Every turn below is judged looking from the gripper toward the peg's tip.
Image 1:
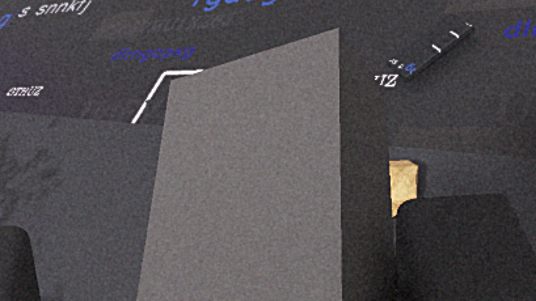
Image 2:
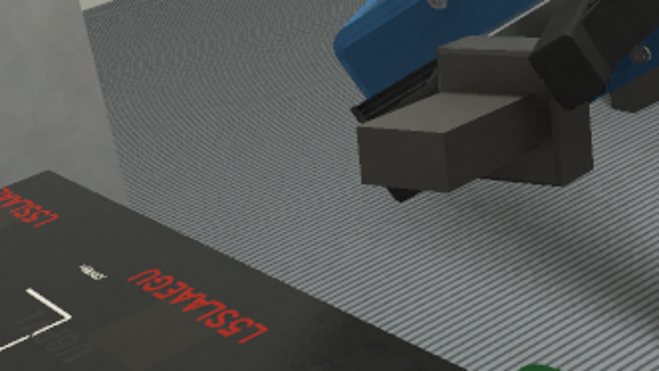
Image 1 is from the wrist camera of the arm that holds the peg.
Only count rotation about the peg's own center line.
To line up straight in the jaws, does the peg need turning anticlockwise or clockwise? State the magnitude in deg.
28° clockwise

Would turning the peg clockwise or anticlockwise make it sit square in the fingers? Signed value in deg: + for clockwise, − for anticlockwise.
28
